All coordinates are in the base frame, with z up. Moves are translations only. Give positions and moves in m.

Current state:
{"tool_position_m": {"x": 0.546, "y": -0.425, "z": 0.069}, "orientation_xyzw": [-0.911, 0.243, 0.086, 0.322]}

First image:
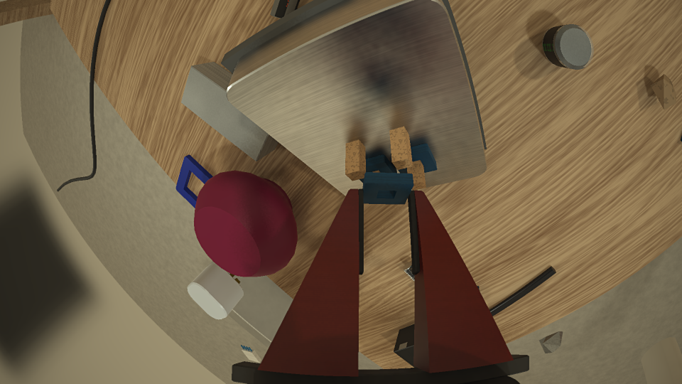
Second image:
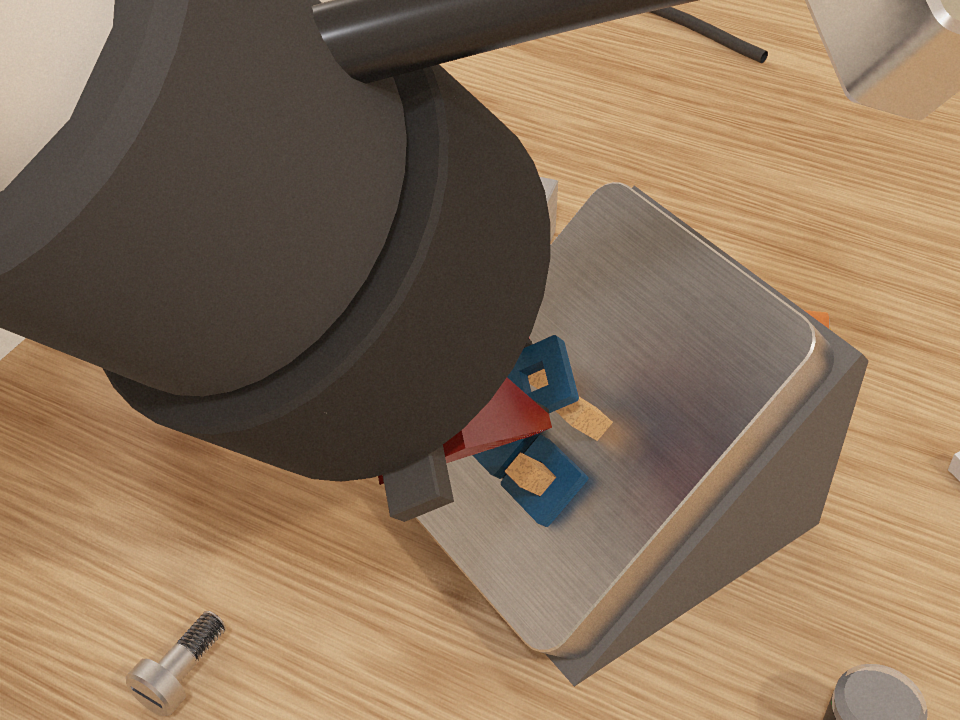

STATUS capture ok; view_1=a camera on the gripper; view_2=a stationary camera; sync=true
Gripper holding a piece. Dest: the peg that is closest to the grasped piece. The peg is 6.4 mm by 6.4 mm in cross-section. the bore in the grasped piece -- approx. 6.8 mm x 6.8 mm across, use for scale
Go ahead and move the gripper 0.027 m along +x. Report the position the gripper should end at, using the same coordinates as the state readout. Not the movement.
{"x": 0.573, "y": -0.425, "z": 0.069}
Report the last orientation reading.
[-0.911, 0.243, 0.086, 0.322]
